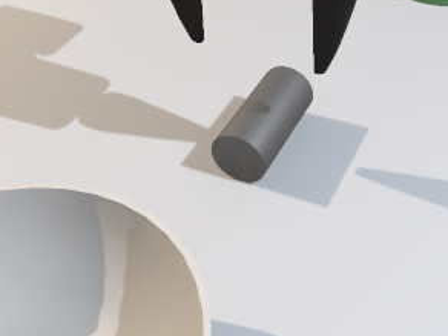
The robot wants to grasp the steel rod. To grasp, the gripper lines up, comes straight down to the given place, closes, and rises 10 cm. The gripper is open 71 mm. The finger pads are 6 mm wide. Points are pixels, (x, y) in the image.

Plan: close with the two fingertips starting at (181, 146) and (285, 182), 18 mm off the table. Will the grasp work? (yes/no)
no
